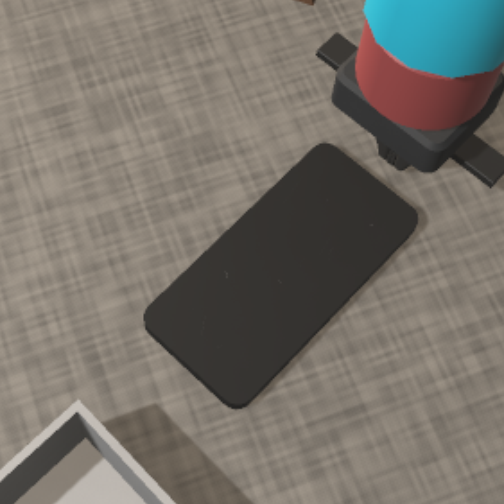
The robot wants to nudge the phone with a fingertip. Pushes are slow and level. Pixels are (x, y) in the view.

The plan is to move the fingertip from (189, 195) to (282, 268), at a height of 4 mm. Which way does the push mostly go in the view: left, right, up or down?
right

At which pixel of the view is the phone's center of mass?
(283, 269)

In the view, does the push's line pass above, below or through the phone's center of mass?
Through it

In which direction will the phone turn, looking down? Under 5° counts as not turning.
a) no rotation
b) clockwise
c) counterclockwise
a
